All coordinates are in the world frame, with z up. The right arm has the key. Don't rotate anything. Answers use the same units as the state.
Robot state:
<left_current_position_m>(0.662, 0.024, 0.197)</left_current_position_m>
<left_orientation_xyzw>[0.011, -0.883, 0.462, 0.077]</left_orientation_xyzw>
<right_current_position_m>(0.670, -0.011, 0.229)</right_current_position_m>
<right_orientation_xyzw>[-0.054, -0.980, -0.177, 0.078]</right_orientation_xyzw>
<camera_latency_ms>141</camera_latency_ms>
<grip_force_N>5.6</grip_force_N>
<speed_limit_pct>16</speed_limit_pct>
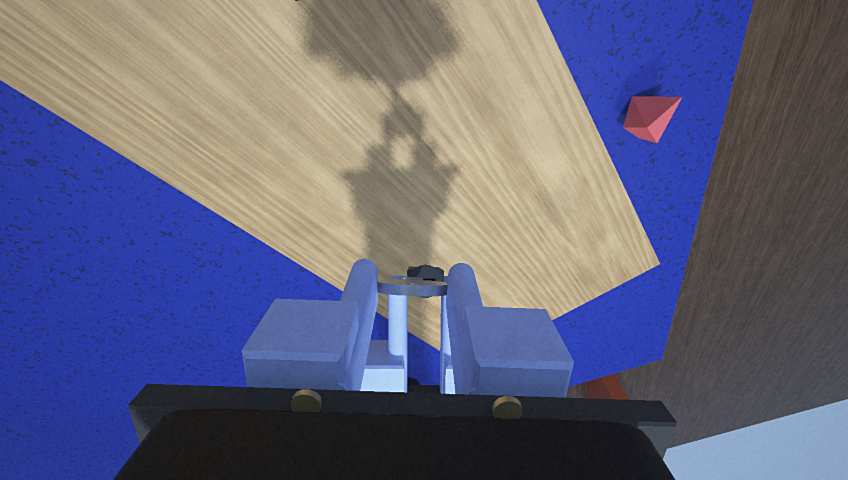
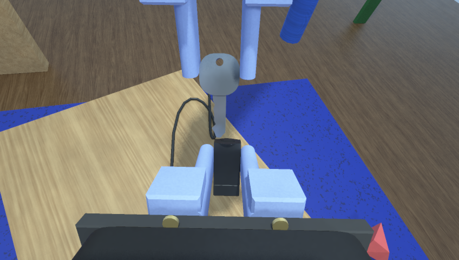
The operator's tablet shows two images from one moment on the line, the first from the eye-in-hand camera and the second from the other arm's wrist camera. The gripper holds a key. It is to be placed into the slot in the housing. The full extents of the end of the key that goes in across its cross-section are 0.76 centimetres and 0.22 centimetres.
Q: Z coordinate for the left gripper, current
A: 0.197 m
